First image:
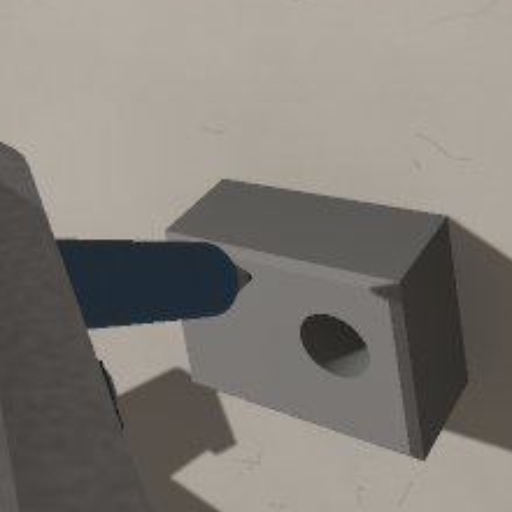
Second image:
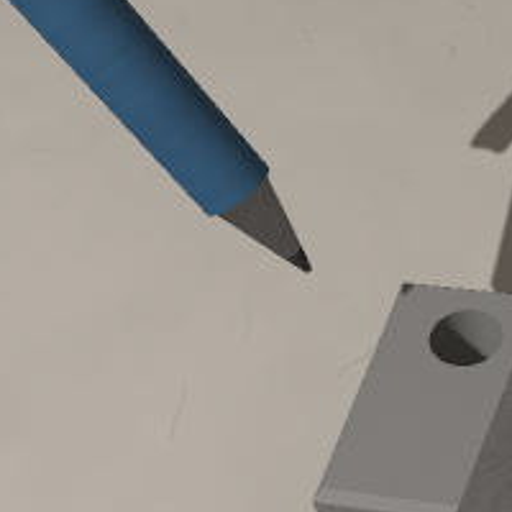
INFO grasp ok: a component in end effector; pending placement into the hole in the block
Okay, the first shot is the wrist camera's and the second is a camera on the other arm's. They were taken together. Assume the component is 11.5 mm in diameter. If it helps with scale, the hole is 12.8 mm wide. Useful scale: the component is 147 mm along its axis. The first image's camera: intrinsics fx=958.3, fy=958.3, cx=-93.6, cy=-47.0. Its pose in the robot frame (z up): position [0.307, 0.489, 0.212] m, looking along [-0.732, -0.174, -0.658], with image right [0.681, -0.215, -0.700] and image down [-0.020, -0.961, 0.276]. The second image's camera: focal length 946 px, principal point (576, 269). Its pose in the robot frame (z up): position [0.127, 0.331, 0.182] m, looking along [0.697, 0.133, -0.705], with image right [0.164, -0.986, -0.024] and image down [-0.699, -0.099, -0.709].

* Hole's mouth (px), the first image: (334, 345)
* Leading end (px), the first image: (248, 277)
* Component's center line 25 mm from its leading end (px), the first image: (180, 279)
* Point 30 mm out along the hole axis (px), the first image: (260, 445)
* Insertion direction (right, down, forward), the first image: [0.70, -0.28, 0.66]
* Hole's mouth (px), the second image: (466, 337)
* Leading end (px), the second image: (309, 270)
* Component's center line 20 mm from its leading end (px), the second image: (224, 175)
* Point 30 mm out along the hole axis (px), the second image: (445, 205)
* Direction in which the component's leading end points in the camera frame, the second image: [0.49, 0.71, 0.51]
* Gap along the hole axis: 17 mm
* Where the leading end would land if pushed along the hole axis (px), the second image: (331, 342)
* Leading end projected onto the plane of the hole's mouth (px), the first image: (292, 230)

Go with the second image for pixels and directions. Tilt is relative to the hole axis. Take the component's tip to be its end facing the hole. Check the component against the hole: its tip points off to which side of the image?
Right

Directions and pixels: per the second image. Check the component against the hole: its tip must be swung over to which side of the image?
Left

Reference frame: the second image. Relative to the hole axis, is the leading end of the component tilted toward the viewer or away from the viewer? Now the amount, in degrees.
17° toward

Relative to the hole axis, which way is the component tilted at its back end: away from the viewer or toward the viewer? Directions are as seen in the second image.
Away

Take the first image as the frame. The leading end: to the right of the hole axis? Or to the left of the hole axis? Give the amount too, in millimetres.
17 mm left

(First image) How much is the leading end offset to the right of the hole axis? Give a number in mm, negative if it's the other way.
-17
